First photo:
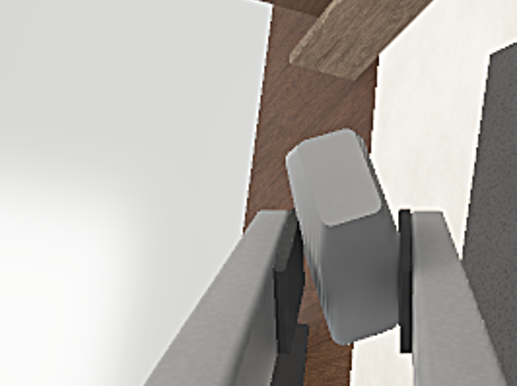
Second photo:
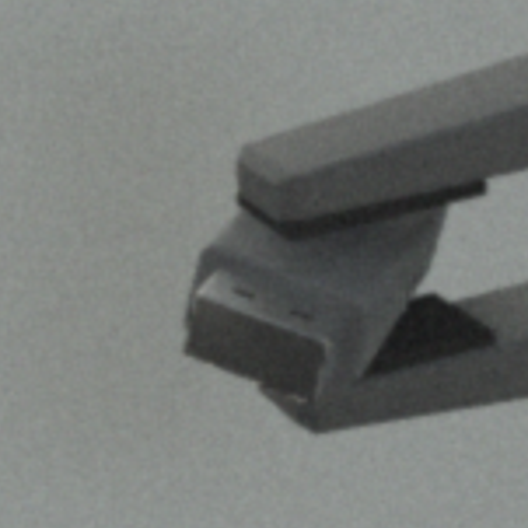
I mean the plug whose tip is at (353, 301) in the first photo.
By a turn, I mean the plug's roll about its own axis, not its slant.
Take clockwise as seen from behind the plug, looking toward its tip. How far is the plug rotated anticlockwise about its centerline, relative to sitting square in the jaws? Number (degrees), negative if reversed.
19
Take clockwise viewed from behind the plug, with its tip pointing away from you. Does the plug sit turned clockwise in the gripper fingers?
no
